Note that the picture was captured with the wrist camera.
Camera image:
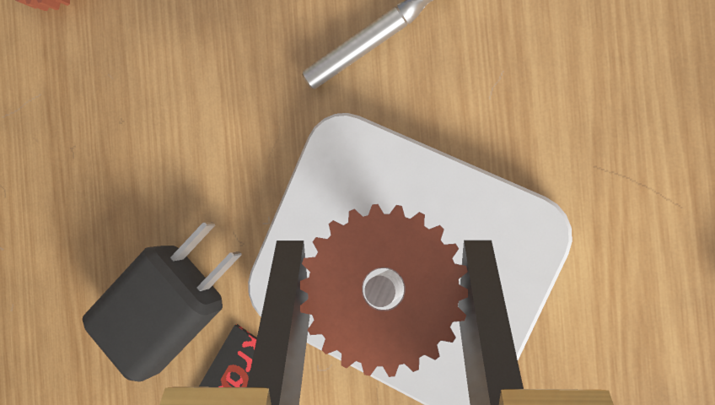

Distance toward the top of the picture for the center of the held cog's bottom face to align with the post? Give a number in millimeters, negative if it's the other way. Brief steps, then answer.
Leading end at (383, 288), post at (379, 291)
Gap along the axis ≈ 10.4 mm
Pushed straight on, it lands at (392, 283)
Its miss has a component of 8.7 px toward the top of the picture
Scale that way ≈ 4.53 px/mm
Offset = 8.7 / 4.53 = 1.9 mm
Answer: -1.9

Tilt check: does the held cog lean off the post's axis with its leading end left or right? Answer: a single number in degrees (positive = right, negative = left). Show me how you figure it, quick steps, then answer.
Leading end at (383, 288)
10 mm back along its center line: (383, 289)
If it were straight, that would be at (372, 295)
The difference has a component of 10.2 px right
At about 5.13 px/mm, that's 10.2 / 5.13 = 2.0 mm
Its tail end leans asin(2.0 / 10) = 12° that way, so its leading end points left
Answer: -12

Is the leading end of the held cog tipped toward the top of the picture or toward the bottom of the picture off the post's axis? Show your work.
Leading end at (383, 288)
10 mm back along its center line: (383, 289)
If it were straight, that would be at (372, 295)
The difference has a component of 6.3 px toward the top of the picture
At about 5.25 px/mm, that's 6.3 / 5.25 = 1.2 mm
Its tail end leans asin(1.2 / 10) = 7° that way, so its leading end points toward the bottom of the picture
Answer: down
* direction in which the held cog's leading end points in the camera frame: [0.04, 0.12, 0.99]
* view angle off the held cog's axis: 0 degrees
